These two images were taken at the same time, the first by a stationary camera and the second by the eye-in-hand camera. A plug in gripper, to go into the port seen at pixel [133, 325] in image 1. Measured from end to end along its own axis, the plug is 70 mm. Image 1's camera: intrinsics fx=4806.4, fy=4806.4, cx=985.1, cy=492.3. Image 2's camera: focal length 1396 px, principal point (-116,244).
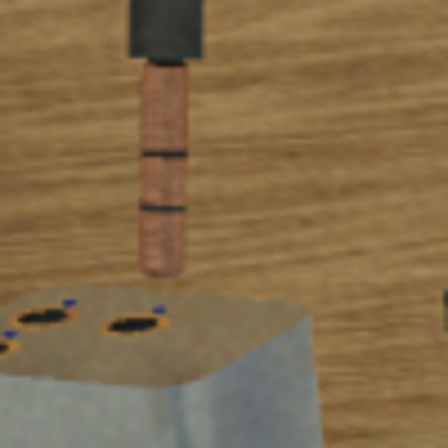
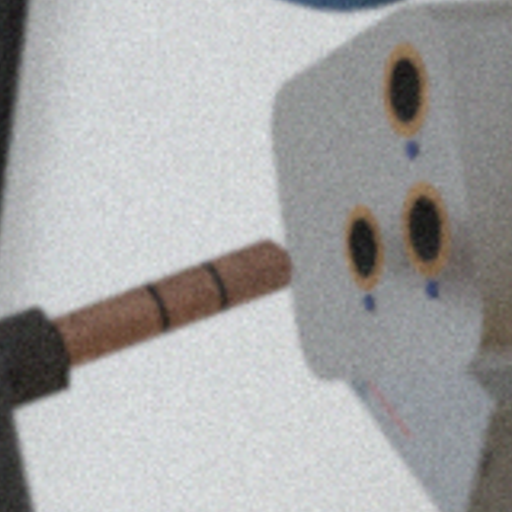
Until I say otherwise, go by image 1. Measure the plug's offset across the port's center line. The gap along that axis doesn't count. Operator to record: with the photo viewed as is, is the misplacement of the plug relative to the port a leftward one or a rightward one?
Rightward
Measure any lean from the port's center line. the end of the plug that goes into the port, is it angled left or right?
left
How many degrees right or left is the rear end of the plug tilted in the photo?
8° right.
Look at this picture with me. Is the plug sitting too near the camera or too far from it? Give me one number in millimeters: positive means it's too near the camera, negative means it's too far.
+2.8 mm
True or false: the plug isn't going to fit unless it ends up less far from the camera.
False
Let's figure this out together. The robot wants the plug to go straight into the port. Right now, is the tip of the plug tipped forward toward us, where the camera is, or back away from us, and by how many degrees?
Forward toward us, 13 degrees.
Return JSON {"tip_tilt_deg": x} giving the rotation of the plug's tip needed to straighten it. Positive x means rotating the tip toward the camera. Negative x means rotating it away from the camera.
{"tip_tilt_deg": -13}
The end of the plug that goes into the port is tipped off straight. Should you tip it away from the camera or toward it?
away
